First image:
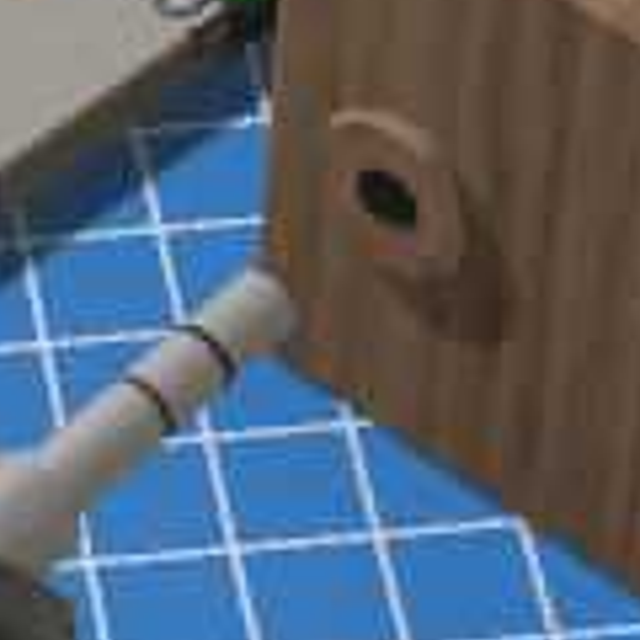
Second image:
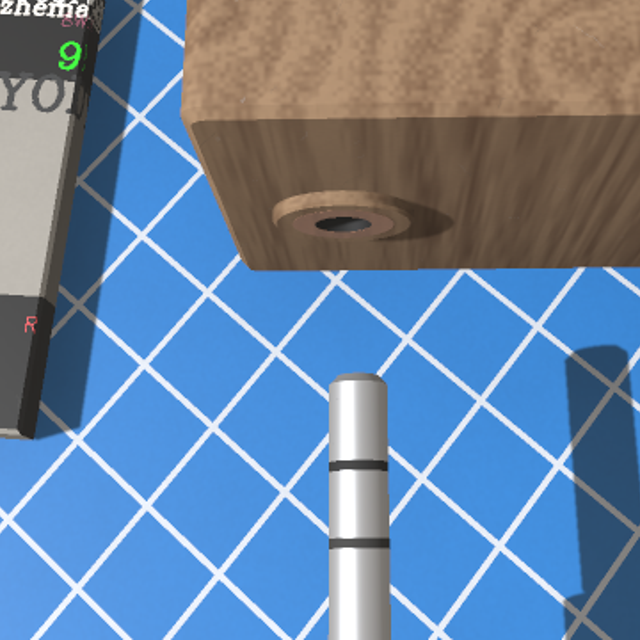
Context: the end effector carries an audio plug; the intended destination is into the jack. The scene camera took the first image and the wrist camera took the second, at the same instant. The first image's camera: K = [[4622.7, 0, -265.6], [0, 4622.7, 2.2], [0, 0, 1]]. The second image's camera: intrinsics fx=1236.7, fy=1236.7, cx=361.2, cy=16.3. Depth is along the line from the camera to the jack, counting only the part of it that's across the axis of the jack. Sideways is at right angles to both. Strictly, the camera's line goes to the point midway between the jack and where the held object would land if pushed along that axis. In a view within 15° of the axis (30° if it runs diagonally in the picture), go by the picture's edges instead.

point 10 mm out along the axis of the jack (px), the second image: (343, 308)
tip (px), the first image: (272, 296)
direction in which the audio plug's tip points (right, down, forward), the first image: [0.69, -0.52, 0.50]
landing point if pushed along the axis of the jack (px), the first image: (407, 179)
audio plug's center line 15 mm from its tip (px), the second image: (359, 523)
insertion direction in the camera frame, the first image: [0.69, -0.52, 0.50]
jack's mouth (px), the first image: (388, 200)
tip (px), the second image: (358, 375)
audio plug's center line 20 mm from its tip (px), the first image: (116, 431)
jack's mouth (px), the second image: (343, 224)
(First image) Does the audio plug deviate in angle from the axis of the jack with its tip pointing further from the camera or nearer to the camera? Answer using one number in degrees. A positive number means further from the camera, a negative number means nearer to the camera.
0
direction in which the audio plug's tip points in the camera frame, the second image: [-0.01, -0.91, 0.42]
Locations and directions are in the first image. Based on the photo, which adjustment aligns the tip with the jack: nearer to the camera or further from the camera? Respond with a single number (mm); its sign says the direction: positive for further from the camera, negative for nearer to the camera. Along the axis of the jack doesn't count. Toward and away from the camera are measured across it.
4
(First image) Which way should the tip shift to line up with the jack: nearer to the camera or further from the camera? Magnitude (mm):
further, 4 mm
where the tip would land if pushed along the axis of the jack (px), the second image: (357, 215)
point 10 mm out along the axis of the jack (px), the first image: (315, 264)
